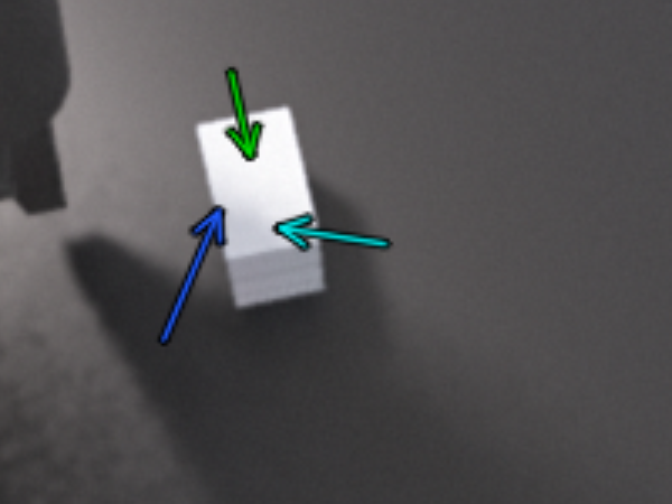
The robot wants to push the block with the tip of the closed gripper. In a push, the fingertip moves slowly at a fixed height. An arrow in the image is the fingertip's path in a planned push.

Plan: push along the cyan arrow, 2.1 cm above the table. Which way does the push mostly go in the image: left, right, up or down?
left

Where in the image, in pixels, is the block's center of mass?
[261, 208]

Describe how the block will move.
It slides, and turns clockwise by about 20° (seen from above).
